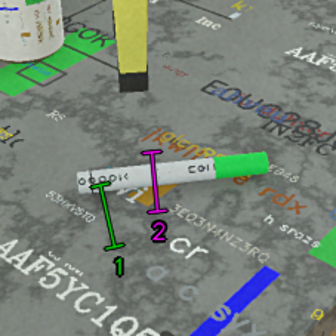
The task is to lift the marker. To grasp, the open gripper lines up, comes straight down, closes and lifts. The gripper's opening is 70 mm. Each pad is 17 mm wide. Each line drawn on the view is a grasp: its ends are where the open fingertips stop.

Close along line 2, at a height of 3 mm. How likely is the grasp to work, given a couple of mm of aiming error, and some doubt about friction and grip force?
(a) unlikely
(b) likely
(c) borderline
b
